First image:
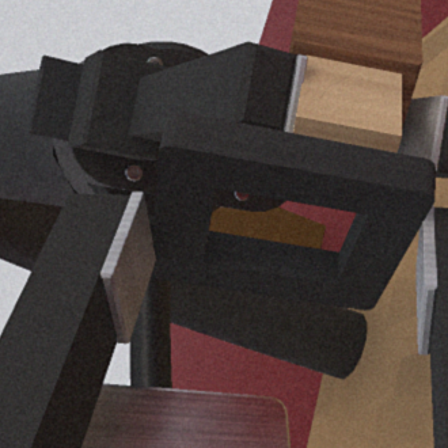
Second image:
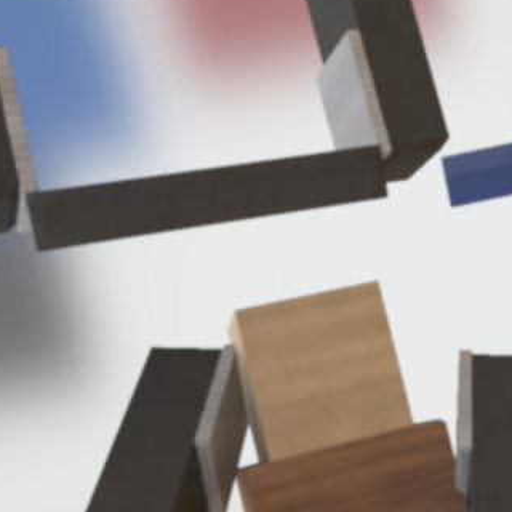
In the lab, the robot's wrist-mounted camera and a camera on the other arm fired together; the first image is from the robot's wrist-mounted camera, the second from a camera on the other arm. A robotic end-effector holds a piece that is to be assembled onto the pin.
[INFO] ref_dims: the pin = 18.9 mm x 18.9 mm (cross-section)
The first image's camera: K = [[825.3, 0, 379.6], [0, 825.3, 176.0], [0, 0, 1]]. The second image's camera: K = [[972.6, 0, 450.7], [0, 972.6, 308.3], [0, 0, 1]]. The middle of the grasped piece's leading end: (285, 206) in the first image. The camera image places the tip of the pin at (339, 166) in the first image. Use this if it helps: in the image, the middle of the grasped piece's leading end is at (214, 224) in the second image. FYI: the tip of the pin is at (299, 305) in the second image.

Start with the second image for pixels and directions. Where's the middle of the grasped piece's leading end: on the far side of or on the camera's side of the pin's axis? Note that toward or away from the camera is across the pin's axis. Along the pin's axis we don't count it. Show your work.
The second image: leading end at (214, 224), pin at (299, 305)
The first image: leading end at (285, 206), pin at (339, 166)
Let g be the gap along the axis, d the offset away from the second image's camera, and s the offset to the right in the second image
s ≈ -8.6 mm
In the second image it looks 13.4 mm out along the axis: 0.99 g - 0.13 d = 13.4
In the first image it looks 7.6 mm out along the axis: 0.65 g - 0.74 d + 0.18 s = 7.6
Solving: g = 13.5 mm, d = -0.5 mm
So: camera's side

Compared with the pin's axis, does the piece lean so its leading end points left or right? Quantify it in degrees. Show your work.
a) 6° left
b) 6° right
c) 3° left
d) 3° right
Leading end at (214, 224)
10 mm back along its center line: (200, 151)
If it were straight, that would be at (197, 154)
The difference has a component of 4.2 px right
At about 7.52 px/mm, that's 4.2 / 7.52 = 0.6 mm
Its tail end leans asin(0.6 / 10) = 3° that way, so its leading end points left
So: c

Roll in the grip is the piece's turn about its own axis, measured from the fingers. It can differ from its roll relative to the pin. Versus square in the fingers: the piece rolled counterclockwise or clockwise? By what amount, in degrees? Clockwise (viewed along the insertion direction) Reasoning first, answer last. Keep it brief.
Across its leading end, its midline runs from (55, 249) to (360, 201)
Square in the fingers, that would run from (55, 249) to (351, 203)
So it's rolled about 13° clockwise
So: 13° clockwise

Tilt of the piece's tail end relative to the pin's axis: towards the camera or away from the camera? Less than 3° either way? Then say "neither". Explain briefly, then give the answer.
Leading end at (214, 224)
10 mm back along its center line: (200, 151)
If it were straight, that would be at (197, 154)
The difference has a component of 5.0 px towards the camera
At about 2.22 px/mm, that's 5.0 / 2.22 = 2.3 mm
Its tail end leans asin(2.3 / 10) = 13° that way, so its leading end points away from the camera
So: towards

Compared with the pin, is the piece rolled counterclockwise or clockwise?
clockwise
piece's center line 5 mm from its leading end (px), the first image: (282, 232)
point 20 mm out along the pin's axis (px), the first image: (332, 244)
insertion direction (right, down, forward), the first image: [0.02, -0.66, 0.75]
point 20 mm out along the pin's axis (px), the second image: (265, 167)
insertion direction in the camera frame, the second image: [0.25, 0.97, -0.09]
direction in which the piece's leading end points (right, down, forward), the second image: [0.15, 0.98, 0.12]
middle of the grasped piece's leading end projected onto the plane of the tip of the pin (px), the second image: (236, 319)
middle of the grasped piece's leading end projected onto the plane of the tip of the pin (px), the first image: (293, 156)
